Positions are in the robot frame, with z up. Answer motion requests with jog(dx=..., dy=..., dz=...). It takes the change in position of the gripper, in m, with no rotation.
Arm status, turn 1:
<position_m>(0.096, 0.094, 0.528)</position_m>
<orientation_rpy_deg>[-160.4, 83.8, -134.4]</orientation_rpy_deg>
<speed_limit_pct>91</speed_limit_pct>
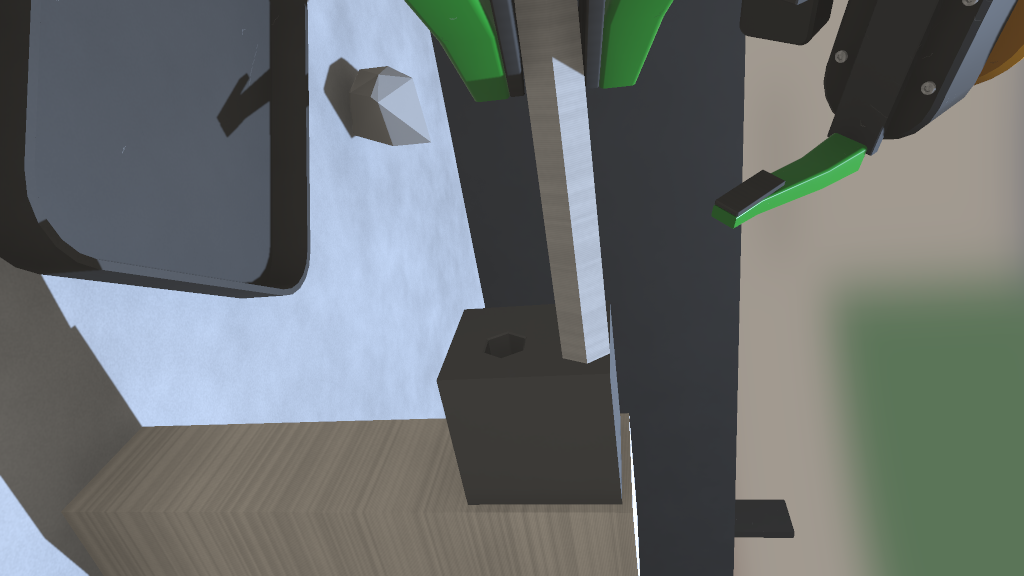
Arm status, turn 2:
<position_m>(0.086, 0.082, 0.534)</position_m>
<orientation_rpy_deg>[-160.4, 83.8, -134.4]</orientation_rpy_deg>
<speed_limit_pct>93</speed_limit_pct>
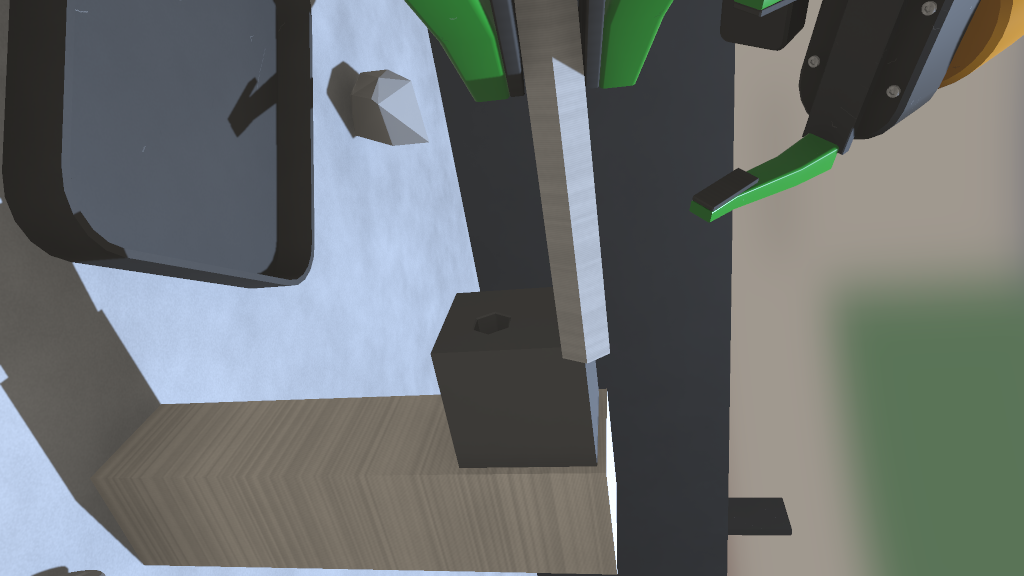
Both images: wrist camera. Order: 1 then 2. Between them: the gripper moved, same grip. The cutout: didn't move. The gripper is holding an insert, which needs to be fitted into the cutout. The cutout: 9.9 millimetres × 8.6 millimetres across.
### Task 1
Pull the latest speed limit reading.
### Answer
93%
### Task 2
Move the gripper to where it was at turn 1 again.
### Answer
jog(dx=0.010, dy=0.012, dz=-0.006)
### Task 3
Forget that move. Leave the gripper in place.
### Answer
jog(dx=0.000, dy=0.000, dz=0.000)
